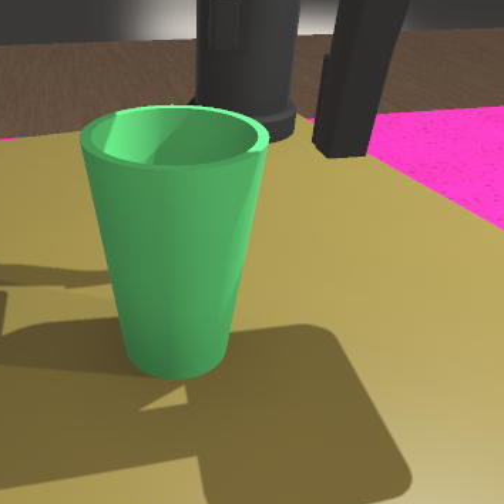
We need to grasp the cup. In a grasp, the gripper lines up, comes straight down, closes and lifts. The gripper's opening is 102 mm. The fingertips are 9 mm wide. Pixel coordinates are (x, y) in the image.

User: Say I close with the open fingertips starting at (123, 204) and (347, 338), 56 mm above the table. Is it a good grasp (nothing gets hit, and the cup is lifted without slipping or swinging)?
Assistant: No.
